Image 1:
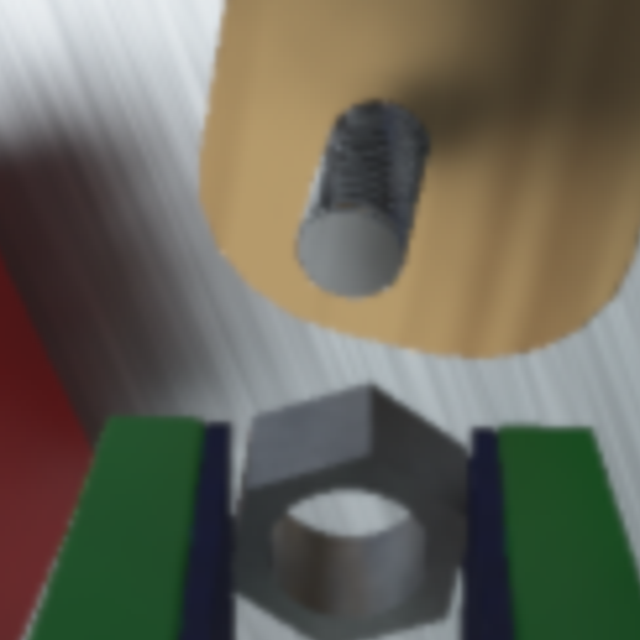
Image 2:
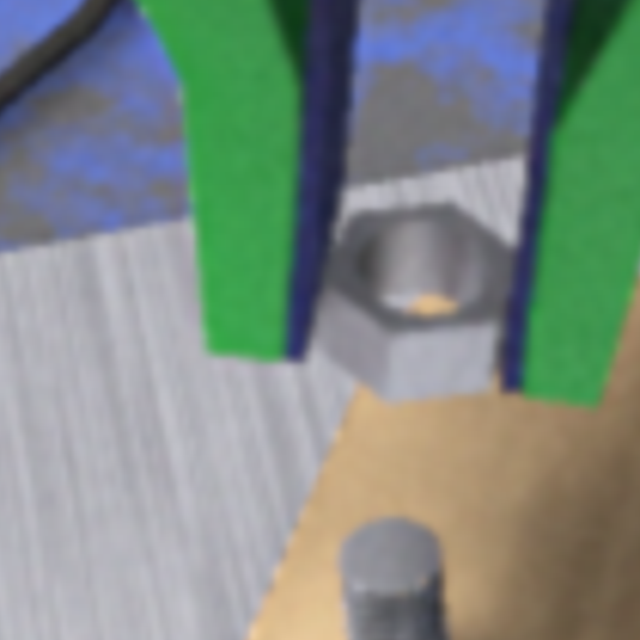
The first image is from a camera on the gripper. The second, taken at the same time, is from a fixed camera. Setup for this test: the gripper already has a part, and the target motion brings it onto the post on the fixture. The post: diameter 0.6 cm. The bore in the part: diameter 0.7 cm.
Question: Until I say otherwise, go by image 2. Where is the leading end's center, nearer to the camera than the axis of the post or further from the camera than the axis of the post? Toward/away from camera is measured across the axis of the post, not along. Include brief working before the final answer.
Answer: Image 2: leading end at (415, 338), post at (389, 552)
Image 1: leading end at (350, 475), post at (349, 255)
Let g be the gap along the axis, d the offset away from image 2's camera, and s the offset to the right in image 2
s ≈ 2.5 mm
In image 2 it looks 11.0 mm out along the axis: 0.7 g + 0.72 d - 0.01 s = 11.0
In image 1 it looks 9.5 mm out along the axis: 0.59 g - 0.74 d - 0.32 s = 9.5
Solving: g = 16.5 mm, d = -0.7 mm
Answer: Nearer
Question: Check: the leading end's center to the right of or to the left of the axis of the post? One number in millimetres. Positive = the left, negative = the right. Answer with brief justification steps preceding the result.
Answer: Leading end at (415, 338), post at (389, 552)
Gap along the axis ≈ 16.5 mm
Pushed straight on, it lands at (434, 557)
Its miss has a component of 44.5 px to the right
Scale that way ≈ 18.05 px/mm
Offset = 44.5 / 18.05 = 2.5 mm
Answer: -2.5
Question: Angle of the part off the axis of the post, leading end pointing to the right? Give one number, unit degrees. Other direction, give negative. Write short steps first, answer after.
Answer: Leading end at (415, 338)
10 mm back along its center line: (430, 196)
If it were straight, that would be at (403, 195)
The difference has a component of 26.7 px to the right
At about 19.43 px/mm, that's 26.7 / 19.43 = 1.4 mm
Its back end leans asin(1.4 / 10) = 8° that way, so its leading end points to the left
Answer: -8
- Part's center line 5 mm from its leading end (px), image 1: (348, 554)
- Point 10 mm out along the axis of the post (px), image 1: (318, 374)
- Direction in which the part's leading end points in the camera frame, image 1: [0.02, -0.41, 0.91]
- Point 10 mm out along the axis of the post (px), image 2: (377, 422)
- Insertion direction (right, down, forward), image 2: [0.00, 0.79, 0.61]
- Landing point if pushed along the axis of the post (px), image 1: (397, 263)
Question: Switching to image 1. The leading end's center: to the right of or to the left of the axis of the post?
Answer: Right
